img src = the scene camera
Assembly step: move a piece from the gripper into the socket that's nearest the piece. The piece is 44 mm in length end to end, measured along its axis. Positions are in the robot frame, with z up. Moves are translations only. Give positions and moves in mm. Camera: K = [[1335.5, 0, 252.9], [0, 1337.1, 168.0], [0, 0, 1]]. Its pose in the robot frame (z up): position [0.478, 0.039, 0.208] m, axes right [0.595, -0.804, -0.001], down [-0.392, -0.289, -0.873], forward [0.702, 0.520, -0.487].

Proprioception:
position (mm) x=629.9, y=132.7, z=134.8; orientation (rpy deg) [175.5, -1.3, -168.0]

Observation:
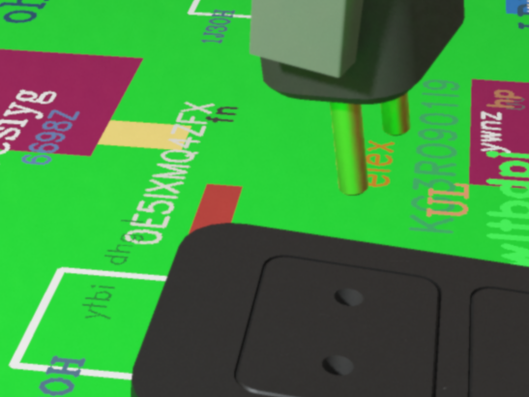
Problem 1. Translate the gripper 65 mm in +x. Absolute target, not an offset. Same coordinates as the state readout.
x=694.9, y=132.7, z=134.8
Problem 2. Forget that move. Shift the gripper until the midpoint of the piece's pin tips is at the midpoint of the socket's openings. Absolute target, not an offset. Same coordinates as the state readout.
x=627.6, y=135.9, z=103.0
